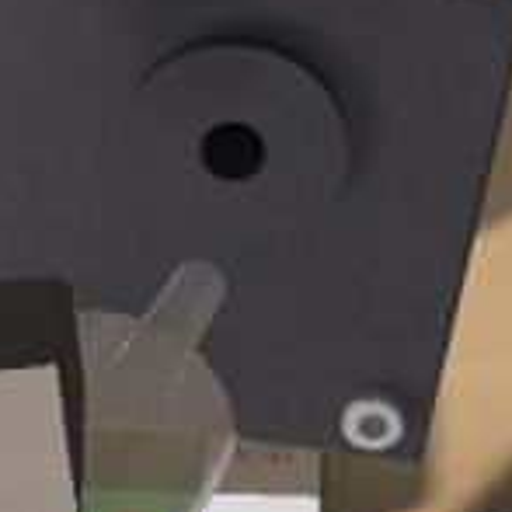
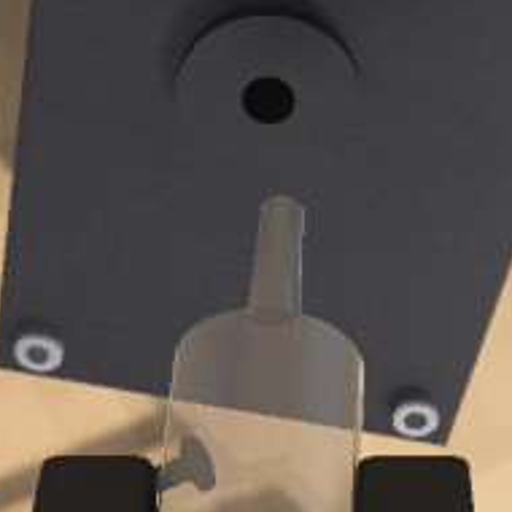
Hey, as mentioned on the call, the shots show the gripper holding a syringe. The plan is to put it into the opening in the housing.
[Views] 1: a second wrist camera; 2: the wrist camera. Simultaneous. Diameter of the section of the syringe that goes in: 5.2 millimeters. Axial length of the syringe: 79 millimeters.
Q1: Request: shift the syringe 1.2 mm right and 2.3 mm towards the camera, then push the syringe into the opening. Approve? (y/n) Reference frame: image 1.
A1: No. Swing the syringe's back end 13.1° right, pivoting on its tip. Then make that move, and guide it straight in.

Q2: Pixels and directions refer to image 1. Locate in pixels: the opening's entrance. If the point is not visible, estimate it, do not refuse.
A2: (232, 151)

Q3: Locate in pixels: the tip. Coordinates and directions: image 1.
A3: (200, 282)

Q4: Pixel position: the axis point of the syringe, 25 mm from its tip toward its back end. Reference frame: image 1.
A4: (96, 453)

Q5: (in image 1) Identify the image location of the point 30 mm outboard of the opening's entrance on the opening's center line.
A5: (207, 341)

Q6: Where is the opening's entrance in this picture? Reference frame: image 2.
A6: (268, 100)

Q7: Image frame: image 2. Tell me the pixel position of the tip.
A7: (282, 210)

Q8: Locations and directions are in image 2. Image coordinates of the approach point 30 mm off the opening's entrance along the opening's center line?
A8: (256, 268)

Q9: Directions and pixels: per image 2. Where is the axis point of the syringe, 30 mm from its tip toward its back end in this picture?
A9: (261, 458)

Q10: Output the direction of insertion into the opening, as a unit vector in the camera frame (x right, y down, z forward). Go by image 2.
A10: [0.02, -0.70, 0.72]

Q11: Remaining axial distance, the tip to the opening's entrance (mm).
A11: 18.1 mm

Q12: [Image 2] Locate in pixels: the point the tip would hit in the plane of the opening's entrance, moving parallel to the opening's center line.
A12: (287, 113)

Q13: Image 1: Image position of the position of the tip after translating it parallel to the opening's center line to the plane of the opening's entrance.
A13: (216, 173)
